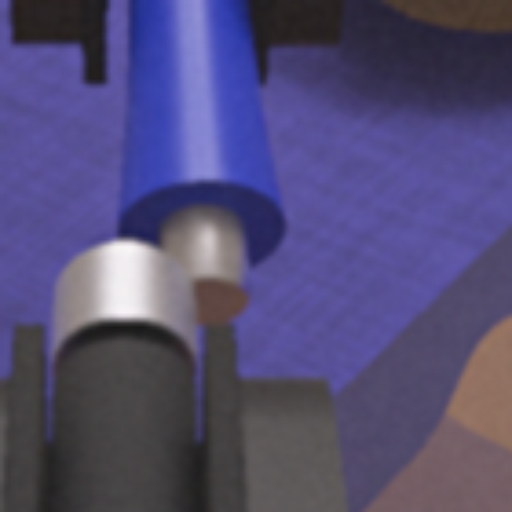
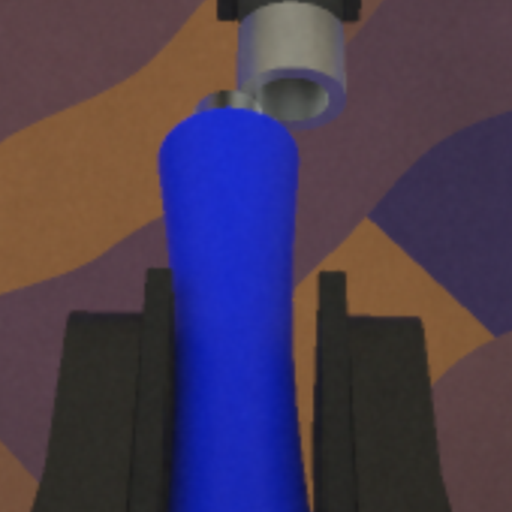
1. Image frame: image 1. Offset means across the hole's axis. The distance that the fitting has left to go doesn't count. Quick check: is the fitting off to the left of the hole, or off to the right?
It's off to the right.

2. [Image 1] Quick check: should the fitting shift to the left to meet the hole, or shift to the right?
It should shift to the left.

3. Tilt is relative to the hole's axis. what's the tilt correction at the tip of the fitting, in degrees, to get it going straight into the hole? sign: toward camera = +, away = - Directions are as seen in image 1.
+15°

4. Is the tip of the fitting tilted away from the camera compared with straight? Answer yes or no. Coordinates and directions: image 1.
yes

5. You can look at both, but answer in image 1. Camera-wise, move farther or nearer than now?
Nearer

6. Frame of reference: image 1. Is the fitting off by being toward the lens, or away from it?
Away from the lens, 1.2 mm.
